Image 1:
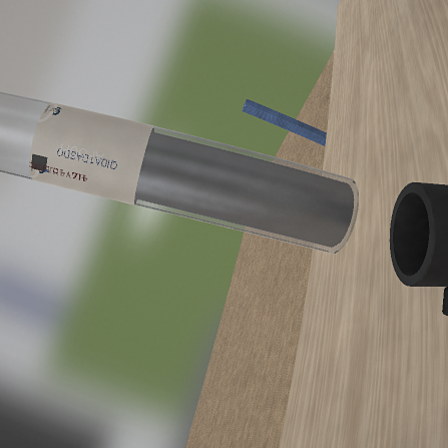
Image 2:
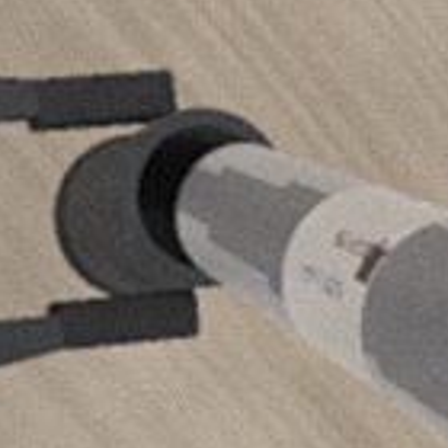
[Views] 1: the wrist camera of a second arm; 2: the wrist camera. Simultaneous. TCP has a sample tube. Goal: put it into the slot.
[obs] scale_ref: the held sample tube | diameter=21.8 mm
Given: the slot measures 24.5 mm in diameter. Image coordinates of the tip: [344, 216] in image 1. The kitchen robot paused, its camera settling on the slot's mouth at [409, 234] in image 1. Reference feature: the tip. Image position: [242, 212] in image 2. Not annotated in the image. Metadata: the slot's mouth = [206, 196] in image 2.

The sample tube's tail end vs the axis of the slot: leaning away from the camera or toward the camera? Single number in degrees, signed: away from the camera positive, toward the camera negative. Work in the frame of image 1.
-1.2

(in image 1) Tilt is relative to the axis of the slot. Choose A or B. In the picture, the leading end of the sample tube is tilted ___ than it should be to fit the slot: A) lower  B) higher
A

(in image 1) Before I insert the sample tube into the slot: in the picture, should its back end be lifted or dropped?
Dropped

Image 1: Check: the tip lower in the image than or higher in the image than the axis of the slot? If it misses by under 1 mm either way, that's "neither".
higher

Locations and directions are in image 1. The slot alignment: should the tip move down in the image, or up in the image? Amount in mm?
down, 4.1 mm
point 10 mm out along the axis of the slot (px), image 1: [379, 232]
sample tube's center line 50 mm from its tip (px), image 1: [170, 171]
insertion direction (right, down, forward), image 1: [1.00, 0.05, 0.05]
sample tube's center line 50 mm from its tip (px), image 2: [346, 265]
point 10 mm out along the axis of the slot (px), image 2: [221, 192]
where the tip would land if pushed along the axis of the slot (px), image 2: [207, 220]
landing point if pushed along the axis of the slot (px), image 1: [410, 220]
